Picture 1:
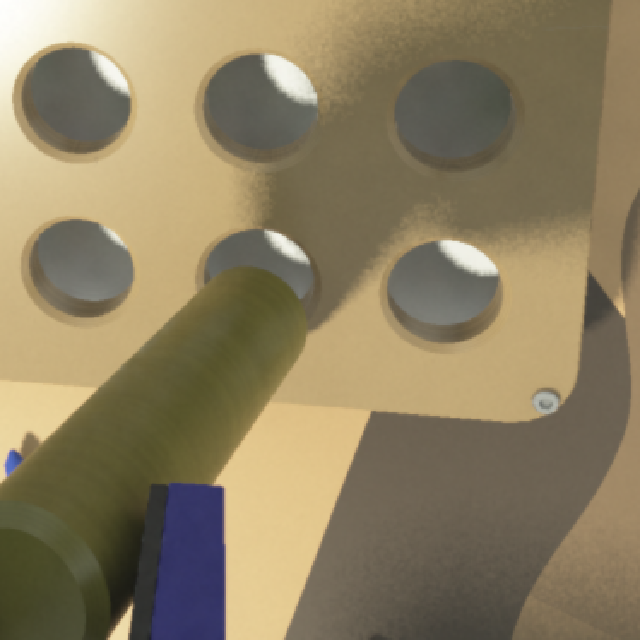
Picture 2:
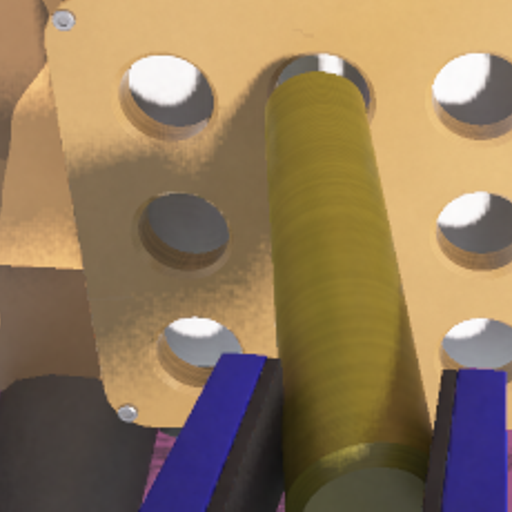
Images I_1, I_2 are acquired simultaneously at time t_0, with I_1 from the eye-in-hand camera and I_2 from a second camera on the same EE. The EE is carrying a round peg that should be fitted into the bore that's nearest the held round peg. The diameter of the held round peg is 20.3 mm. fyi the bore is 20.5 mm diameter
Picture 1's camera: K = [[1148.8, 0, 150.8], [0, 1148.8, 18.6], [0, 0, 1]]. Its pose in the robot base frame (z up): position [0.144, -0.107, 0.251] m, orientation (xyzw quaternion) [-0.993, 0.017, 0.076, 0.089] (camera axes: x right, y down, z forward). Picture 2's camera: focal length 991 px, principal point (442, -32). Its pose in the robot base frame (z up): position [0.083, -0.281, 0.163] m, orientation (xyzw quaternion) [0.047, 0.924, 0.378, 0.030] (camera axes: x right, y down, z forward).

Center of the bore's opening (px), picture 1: (257, 283)
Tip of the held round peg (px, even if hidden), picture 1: (254, 317)
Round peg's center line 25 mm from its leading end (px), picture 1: (208, 372)
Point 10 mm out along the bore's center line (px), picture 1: (253, 310)
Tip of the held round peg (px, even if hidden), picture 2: (314, 107)
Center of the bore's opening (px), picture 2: (321, 101)
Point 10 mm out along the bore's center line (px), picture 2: (314, 124)
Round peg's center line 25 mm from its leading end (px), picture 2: (324, 187)
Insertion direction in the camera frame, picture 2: [0.03, -0.34, 0.94]
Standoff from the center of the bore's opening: 8 mm
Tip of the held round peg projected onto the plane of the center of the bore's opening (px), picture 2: (320, 90)
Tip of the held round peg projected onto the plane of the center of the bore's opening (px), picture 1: (258, 296)
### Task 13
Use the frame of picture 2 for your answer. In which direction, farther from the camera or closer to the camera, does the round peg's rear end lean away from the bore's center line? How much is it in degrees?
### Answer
3° farther
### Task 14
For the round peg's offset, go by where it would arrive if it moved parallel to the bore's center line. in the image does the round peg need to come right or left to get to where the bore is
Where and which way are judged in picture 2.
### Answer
right
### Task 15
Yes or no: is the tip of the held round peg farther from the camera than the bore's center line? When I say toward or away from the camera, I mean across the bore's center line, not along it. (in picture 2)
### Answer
No
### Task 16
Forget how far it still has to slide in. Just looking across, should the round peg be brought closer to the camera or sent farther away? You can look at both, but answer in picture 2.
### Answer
farther away
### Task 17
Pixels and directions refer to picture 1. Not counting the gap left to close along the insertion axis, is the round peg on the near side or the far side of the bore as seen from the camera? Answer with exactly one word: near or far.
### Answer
far
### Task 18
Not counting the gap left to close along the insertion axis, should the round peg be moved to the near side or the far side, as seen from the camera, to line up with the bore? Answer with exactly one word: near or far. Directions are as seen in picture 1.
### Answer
near
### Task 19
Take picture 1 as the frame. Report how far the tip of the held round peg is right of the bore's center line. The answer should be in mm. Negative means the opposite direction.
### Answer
0
